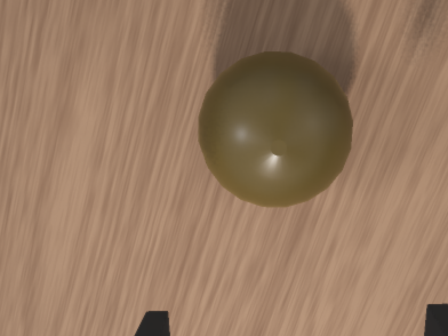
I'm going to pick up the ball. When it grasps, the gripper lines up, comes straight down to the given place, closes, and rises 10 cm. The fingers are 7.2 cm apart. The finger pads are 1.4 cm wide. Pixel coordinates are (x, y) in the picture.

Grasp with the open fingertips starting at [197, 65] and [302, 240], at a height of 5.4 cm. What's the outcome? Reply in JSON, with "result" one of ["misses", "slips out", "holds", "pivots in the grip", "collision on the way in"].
{"result": "slips out"}
